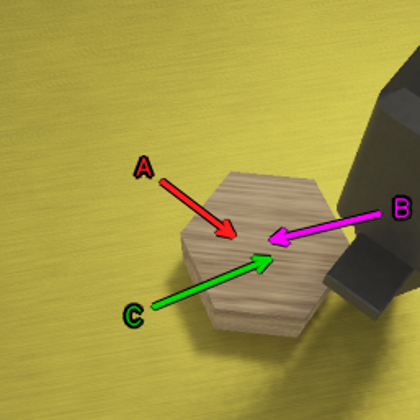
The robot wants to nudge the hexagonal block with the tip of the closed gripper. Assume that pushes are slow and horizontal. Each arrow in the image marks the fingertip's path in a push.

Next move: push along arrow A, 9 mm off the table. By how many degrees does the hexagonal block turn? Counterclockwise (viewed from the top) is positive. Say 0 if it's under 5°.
0

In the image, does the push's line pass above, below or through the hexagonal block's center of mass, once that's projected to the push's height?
Through it

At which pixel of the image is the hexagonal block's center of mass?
(264, 254)

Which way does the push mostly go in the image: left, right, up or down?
right

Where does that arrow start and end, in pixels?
From (162, 181) to (232, 235)
